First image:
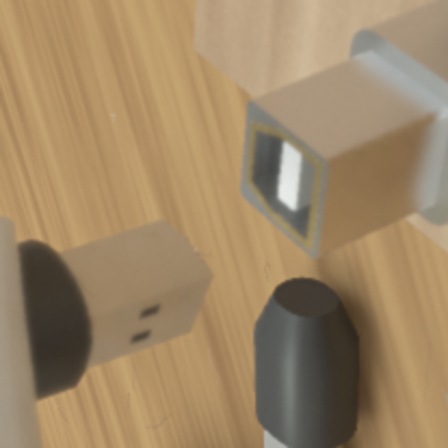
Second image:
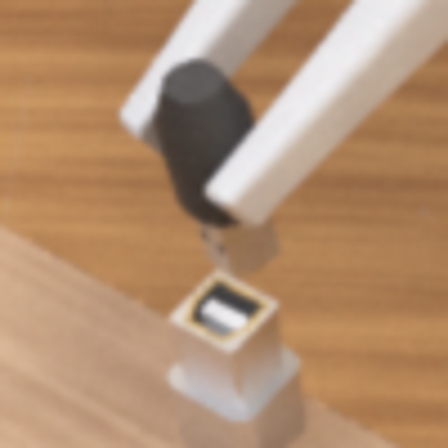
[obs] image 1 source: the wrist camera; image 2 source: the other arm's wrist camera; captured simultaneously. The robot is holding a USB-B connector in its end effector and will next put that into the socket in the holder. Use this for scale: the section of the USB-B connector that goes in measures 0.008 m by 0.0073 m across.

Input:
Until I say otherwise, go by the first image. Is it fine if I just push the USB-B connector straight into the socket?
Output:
Not yet. Tilt the USB-B connector's back end 5° down in the image, pivoting on its tip. Twist it 12° counterclockwise, as seen from its back end. Move the USB-B connector 3.6 mm up in the image and 1.2 mm closer to the camera. Then guide it straight in.
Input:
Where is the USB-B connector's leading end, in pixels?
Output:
(180, 270)
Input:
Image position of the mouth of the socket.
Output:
(282, 179)
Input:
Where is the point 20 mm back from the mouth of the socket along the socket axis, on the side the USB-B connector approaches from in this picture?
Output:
(84, 265)
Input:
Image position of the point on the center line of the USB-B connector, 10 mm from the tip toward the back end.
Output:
(77, 305)
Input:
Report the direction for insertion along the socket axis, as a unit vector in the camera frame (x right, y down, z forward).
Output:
[0.89, -0.34, 0.31]
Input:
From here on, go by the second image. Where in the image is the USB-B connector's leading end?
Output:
(242, 255)
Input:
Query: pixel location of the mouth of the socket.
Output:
(223, 310)
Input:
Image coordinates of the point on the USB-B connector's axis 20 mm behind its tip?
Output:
(212, 150)
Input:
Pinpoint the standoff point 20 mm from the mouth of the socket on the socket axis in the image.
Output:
(207, 212)
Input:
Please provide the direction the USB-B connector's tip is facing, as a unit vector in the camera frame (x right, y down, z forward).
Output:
[0.09, 0.53, 0.84]
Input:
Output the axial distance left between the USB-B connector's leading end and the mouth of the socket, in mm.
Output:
11.8
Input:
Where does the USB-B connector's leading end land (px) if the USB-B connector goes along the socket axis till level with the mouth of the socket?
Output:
(251, 311)
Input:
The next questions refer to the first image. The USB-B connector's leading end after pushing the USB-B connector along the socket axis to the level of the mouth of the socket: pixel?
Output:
(293, 220)
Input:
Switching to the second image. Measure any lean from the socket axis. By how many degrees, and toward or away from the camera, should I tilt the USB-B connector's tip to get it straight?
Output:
2 degrees, away from the camera.
